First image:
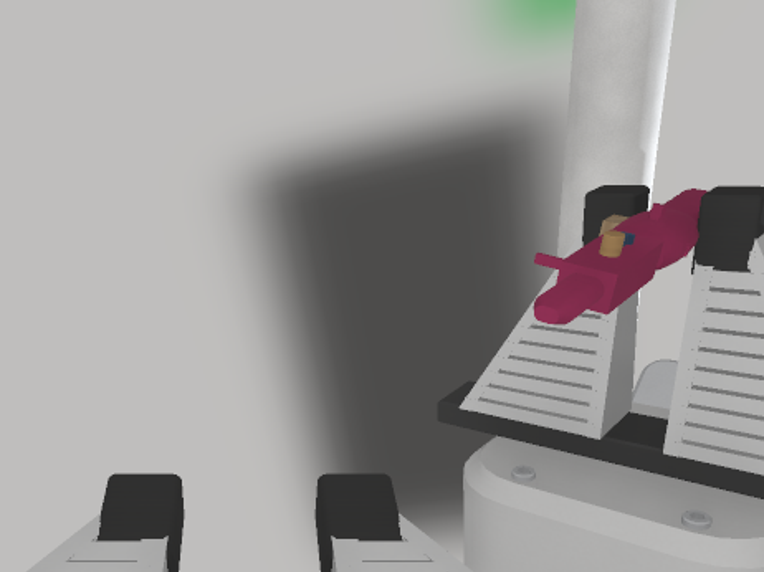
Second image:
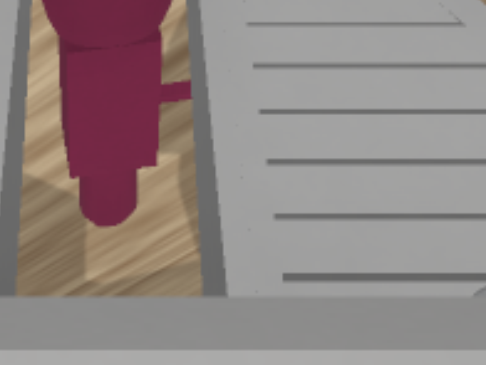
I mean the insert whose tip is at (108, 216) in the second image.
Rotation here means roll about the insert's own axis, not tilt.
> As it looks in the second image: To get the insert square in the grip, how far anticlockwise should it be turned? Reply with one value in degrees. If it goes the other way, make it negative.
-10

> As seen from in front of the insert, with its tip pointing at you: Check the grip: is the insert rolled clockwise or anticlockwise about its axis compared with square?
Clockwise

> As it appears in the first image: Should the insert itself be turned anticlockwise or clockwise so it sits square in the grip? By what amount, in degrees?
Anticlockwise, 10 degrees
